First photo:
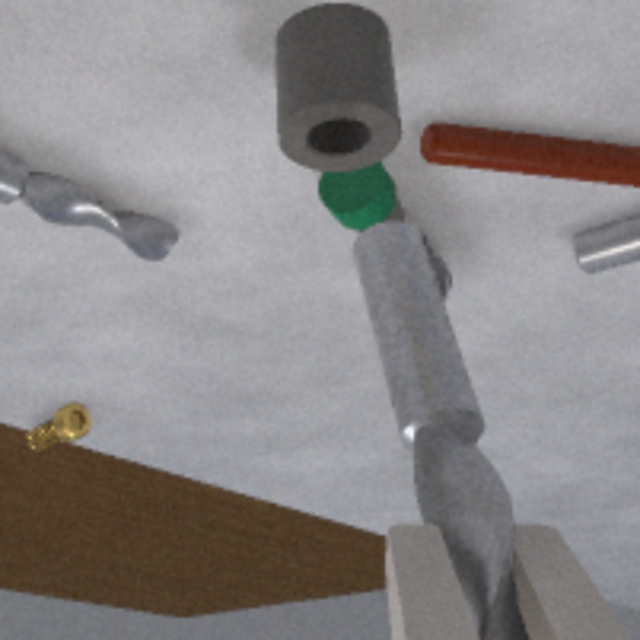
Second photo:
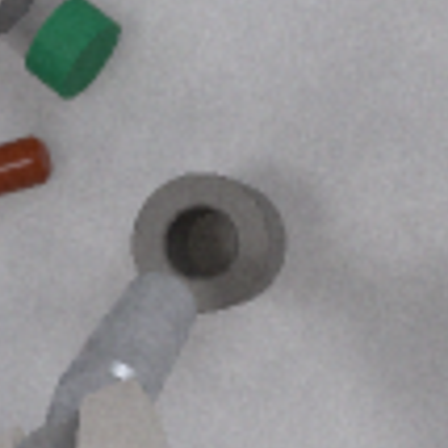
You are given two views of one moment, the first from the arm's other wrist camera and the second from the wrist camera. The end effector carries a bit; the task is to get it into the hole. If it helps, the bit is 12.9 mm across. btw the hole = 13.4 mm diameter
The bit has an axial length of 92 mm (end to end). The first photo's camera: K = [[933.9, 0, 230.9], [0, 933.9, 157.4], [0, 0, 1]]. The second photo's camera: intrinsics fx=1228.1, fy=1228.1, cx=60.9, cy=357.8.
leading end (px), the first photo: (385, 241)
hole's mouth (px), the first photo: (339, 139)
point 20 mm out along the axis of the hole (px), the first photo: (346, 221)
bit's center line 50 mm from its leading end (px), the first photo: (461, 492)
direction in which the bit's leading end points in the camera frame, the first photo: [-0.09, -0.66, 0.75]
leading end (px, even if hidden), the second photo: (158, 308)
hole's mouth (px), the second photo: (199, 243)
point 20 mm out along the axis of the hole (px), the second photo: (178, 242)
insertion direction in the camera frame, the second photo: [0.29, -0.08, 0.95]
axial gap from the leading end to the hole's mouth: 29.5 mm
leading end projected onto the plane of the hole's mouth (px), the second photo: (192, 300)
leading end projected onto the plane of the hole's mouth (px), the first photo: (371, 113)

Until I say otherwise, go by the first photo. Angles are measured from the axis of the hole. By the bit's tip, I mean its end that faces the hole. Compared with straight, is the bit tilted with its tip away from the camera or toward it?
It's tilted with its tip away from the camera.

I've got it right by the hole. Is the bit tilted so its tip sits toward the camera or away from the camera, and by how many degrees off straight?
Tip away from the camera, 13.6°

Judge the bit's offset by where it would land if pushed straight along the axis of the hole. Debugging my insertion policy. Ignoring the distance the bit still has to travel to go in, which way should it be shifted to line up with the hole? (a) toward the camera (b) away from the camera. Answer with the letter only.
b

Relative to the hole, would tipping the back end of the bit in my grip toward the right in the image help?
No
